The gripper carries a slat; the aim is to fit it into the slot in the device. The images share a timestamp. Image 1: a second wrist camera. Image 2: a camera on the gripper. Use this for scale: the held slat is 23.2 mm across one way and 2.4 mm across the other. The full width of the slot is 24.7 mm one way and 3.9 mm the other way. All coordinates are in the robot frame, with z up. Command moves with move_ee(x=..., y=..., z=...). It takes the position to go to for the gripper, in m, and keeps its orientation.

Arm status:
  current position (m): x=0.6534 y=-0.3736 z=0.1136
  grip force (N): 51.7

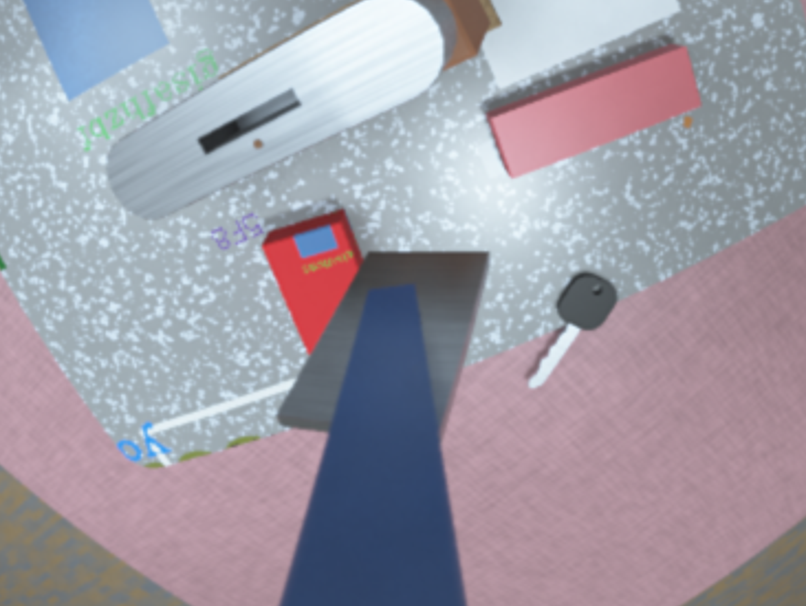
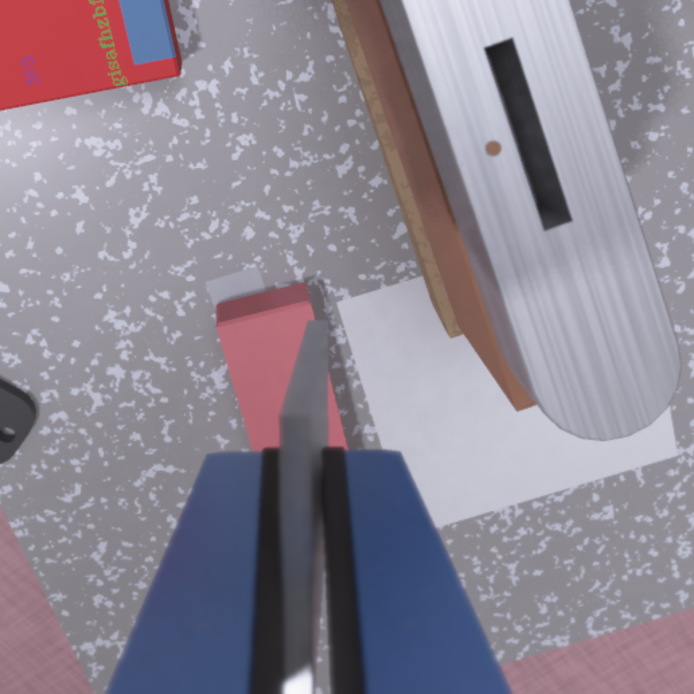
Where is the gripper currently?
x=0.6534 y=-0.3736 z=0.1136
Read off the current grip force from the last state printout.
51.7 N
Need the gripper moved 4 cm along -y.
move_ee(x=0.6534, y=-0.4136, z=0.1136)
